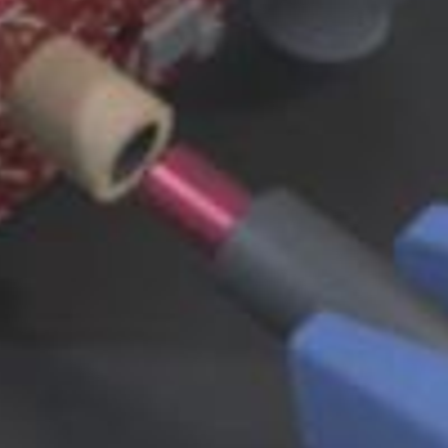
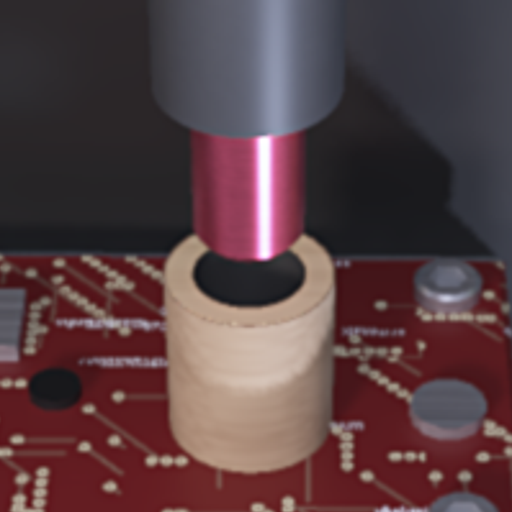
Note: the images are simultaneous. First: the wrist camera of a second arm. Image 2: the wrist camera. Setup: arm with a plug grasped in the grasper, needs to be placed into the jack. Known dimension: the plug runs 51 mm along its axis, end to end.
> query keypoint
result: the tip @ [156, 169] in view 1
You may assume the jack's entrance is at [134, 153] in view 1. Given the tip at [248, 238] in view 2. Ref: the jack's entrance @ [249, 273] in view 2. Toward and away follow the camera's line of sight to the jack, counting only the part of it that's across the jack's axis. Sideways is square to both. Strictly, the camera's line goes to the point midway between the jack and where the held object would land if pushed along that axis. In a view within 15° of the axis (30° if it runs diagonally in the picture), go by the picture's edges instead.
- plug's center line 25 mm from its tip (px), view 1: [326, 295]
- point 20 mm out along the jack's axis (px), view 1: [267, 252]
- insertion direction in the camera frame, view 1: [-0.73, -0.51, 0.46]
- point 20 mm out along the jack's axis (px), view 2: [246, 51]
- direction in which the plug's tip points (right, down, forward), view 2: [-0.02, 0.69, 0.72]
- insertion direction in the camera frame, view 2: [-0.02, 0.69, 0.72]
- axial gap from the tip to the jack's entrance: 3.4 mm
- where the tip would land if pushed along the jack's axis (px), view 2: [249, 273]
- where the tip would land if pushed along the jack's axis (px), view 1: [134, 153]
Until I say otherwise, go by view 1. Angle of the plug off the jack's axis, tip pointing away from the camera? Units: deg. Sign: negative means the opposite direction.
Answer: 0
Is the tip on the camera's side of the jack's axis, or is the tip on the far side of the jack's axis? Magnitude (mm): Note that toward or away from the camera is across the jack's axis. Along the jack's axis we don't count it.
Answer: 0.0 mm
